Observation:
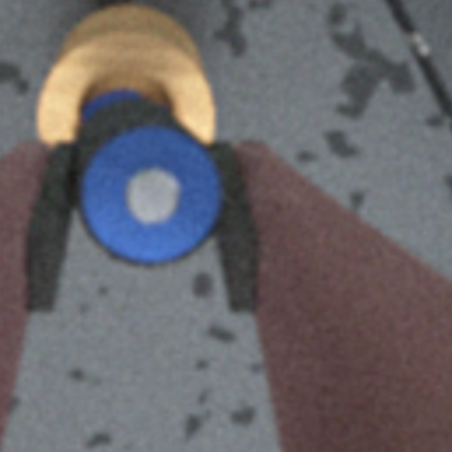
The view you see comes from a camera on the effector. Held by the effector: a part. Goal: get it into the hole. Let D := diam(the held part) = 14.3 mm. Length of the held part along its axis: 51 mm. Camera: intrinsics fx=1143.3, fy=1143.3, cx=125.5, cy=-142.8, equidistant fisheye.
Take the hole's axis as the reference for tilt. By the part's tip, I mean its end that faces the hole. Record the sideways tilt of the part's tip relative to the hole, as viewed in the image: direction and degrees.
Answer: Left, 4°

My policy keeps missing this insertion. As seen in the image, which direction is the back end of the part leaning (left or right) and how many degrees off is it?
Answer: Right, 4 degrees

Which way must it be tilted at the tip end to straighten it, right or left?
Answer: right

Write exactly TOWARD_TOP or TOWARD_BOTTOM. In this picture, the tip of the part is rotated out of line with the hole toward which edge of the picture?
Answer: TOWARD_BOTTOM

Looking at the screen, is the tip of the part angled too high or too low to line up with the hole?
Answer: Too low

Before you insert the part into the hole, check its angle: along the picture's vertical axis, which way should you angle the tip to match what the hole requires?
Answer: Up
